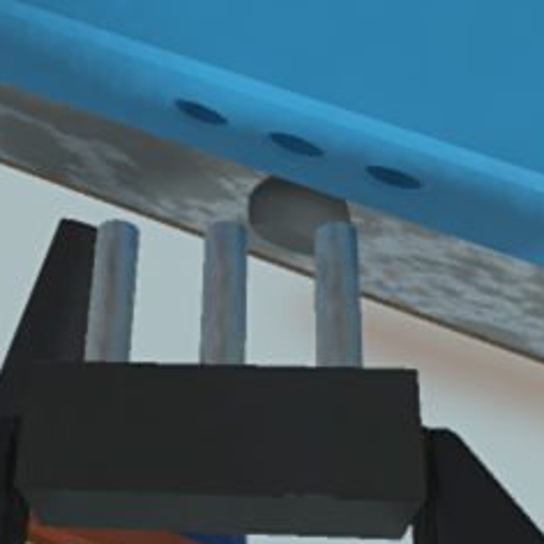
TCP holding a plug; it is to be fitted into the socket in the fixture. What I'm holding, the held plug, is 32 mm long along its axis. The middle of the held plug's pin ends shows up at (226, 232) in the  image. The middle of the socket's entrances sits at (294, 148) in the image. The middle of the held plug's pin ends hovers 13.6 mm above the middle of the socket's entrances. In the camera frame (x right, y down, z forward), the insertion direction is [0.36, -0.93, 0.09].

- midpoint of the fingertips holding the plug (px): (220, 430)
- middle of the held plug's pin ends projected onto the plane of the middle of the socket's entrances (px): (269, 121)
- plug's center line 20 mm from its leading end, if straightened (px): (161, 401)
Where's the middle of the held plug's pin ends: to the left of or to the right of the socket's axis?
left
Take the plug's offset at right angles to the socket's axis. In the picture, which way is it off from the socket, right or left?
left
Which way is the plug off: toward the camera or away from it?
Toward the camera, 5.6 mm.
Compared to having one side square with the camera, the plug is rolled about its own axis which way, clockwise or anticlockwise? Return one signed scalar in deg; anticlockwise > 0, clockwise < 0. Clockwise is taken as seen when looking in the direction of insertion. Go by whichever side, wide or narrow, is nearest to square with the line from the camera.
1
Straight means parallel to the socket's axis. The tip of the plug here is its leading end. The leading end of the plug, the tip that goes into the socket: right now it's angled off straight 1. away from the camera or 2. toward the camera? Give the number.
1
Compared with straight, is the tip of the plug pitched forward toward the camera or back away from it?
The tip is pitched back away from the camera.
